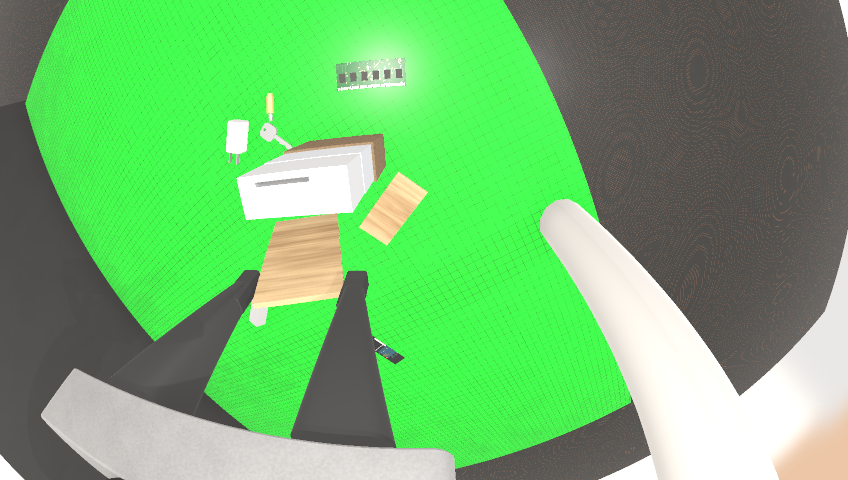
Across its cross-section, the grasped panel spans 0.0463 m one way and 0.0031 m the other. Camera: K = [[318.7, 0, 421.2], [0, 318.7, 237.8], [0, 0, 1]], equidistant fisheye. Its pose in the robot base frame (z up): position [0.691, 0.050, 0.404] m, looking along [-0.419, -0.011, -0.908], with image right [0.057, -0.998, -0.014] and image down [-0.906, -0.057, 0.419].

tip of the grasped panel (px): (306, 219)
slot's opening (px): (280, 182)
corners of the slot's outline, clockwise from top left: (254, 183), (308, 177), (308, 181), (255, 187)
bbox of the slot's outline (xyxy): [254, 177, 308, 187]
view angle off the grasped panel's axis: 24.1°
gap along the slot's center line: 11.0 mm
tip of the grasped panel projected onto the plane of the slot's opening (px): (311, 213)

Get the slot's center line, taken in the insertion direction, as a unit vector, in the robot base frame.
[0.00, 0.00, -1.00]

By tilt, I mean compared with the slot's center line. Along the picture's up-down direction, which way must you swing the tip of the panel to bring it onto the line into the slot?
Downward

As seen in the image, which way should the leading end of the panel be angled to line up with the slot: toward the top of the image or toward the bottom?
bottom

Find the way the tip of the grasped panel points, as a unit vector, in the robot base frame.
[0.04, 0.28, -0.96]

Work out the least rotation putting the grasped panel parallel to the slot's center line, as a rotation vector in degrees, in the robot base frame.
[-16, 3, 0]

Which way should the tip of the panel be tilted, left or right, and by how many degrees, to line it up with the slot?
Right, 16.1 degrees

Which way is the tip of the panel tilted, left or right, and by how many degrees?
Left, 16.1 degrees

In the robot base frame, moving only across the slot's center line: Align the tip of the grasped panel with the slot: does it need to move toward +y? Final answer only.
yes

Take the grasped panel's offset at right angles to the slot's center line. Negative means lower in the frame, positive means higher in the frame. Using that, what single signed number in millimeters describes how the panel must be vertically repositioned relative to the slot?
+25.8 mm

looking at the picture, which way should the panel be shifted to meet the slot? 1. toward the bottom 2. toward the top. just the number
2

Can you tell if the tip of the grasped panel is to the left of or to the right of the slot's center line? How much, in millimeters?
22.5 mm right

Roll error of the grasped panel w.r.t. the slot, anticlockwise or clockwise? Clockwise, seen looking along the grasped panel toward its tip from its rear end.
clockwise
